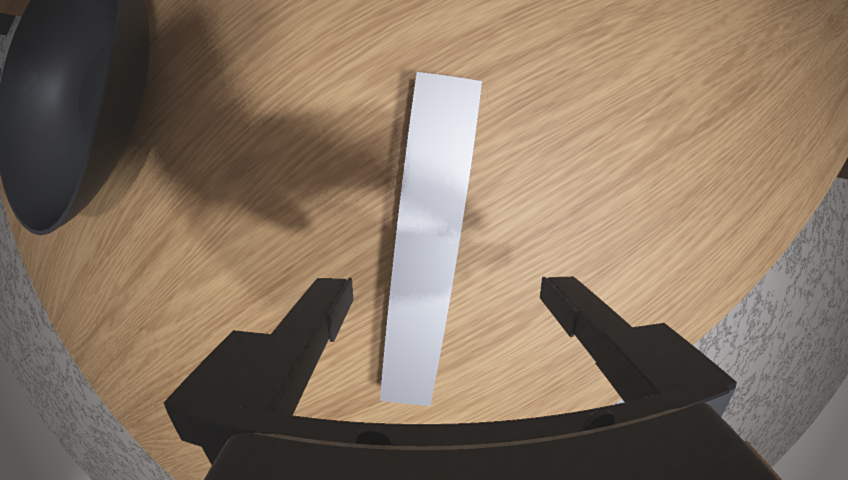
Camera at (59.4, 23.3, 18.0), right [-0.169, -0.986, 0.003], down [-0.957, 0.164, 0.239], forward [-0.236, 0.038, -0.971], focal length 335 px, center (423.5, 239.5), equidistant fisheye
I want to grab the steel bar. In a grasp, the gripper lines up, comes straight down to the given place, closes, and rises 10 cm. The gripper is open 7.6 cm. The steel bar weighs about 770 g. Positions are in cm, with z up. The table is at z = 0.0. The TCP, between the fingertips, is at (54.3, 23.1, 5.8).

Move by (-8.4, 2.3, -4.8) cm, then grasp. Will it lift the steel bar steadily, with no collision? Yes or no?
No

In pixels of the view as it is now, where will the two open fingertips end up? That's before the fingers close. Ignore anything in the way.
(366, 384) and (485, 384)

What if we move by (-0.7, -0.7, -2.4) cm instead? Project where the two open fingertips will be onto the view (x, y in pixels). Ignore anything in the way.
(379, 280) and (538, 278)

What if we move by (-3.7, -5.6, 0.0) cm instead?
(501, 345) and (644, 331)

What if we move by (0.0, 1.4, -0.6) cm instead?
(323, 288) and (503, 288)

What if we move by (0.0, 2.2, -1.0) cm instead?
(311, 286) and (485, 287)
